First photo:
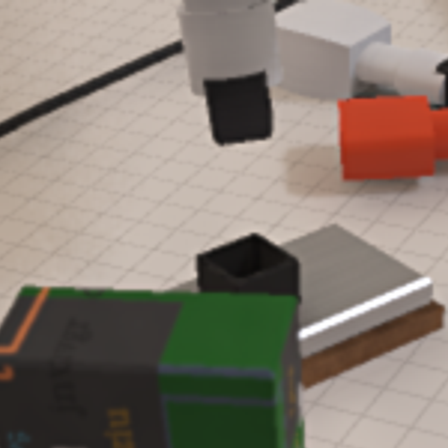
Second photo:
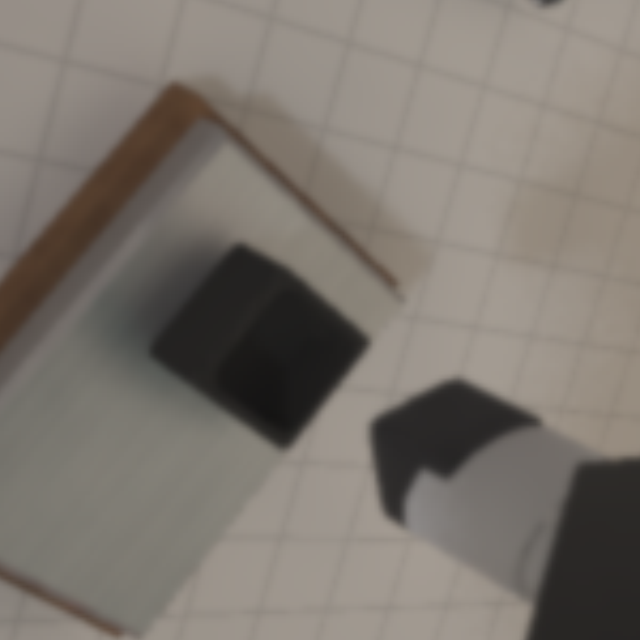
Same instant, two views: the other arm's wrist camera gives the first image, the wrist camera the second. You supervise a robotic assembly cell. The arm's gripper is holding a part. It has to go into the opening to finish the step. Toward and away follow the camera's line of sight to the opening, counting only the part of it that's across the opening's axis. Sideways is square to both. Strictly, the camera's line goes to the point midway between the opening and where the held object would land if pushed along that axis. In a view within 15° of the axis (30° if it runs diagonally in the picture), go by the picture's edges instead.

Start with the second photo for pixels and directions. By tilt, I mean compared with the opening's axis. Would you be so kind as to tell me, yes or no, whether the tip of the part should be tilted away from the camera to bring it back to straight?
Yes
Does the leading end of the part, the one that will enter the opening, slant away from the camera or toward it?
toward
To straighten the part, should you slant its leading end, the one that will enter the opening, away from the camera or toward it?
away
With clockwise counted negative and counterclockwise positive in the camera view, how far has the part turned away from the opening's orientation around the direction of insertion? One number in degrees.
-33.9°
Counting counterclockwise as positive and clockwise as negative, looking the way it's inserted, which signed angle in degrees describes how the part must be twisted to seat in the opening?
33.9°
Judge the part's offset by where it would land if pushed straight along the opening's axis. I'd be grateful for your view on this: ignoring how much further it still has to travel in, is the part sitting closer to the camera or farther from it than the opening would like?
closer
